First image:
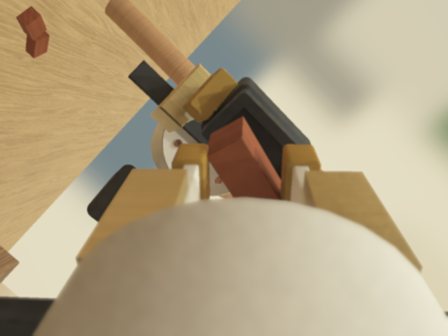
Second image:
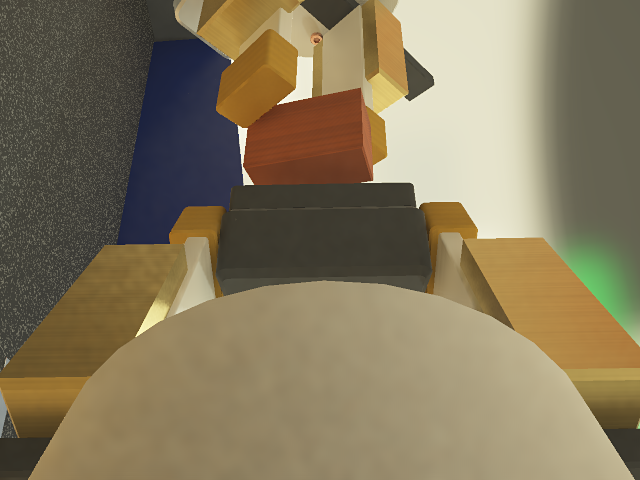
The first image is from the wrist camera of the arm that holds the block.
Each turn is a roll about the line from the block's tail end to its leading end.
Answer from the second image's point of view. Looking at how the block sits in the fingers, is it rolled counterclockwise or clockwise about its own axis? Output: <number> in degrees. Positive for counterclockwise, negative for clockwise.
-30
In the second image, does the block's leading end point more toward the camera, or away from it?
toward
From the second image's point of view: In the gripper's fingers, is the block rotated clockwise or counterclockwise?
clockwise
